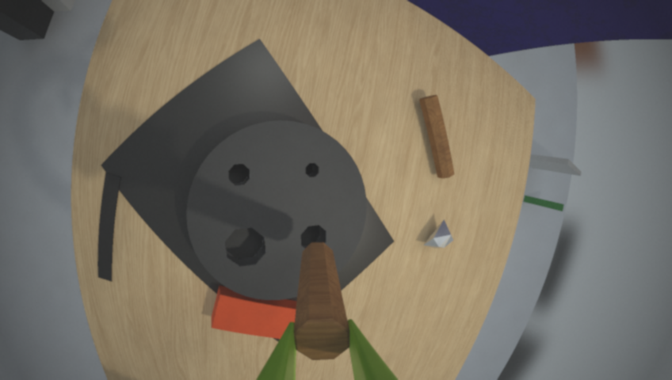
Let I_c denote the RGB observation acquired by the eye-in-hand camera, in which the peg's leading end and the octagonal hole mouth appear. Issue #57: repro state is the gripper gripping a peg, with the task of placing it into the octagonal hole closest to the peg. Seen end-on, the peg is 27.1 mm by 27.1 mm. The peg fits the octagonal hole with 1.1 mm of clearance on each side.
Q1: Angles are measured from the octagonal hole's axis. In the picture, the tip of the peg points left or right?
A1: right

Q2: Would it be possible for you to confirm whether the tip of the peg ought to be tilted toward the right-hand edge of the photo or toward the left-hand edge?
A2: It ought to be tilted toward the left-hand edge.

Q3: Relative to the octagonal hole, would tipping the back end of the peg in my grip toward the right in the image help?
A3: Yes

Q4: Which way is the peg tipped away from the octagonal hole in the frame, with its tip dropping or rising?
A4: dropping

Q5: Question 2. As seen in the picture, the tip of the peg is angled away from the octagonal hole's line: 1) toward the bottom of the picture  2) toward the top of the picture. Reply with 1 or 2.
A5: 1

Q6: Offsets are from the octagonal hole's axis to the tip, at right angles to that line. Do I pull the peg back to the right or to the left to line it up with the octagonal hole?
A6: right

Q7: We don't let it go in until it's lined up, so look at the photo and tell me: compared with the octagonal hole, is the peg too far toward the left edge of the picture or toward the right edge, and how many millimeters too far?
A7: Toward the left edge, 13.6 mm
